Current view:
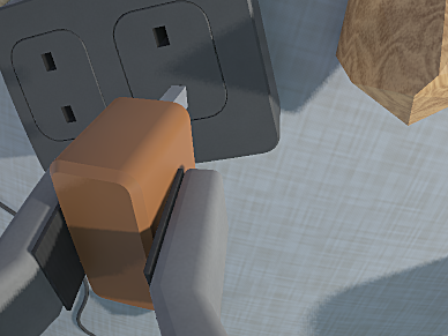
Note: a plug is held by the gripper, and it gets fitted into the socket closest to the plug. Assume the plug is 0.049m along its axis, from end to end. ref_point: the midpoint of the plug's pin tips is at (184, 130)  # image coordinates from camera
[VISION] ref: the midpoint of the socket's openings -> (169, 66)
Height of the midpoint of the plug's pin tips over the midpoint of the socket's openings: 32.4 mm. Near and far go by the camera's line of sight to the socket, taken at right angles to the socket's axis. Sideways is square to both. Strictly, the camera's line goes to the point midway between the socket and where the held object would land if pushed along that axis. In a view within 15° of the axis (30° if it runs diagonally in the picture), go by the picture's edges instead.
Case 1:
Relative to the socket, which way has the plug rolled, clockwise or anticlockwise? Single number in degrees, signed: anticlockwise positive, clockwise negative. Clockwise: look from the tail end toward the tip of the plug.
-11

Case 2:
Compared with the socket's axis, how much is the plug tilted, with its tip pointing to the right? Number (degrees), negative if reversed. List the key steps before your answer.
Tip at (184, 130)
30 mm back along its center line: (142, 194)
If it were straight, that would be at (160, 194)
The difference has a component of 16.1 px to the left
At about 4.33 px/mm, that's 16.1 / 4.33 = 3.7 mm
Its tail end leans asin(3.7 / 30) = 7° that way, so its tip points to the right
Final answer: 7

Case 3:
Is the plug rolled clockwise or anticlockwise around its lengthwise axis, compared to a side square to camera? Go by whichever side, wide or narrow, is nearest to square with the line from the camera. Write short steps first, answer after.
Across its tip, its midline runs from (177, 129) to (190, 130)
Square to the camera, that would run from (178, 126) to (189, 134)
So it's rolled about 34° anticlockwise
Final answer: Anticlockwise

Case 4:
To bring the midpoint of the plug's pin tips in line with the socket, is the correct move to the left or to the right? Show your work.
Tip at (184, 130), socket at (169, 66)
Gap along the axis ≈ 32.4 mm
Pushed straight in, it lands at (202, 83)
Its miss has a component of 37.1 px to the right
Scale that way ≈ 2.86 px/mm
Offset = 37.1 / 2.86 = 13.0 mm
Final answer: Left

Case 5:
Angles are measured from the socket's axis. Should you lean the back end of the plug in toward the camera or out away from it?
toward

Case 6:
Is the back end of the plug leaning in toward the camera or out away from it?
away

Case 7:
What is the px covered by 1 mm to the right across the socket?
2.9

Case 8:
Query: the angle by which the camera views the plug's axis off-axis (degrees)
37
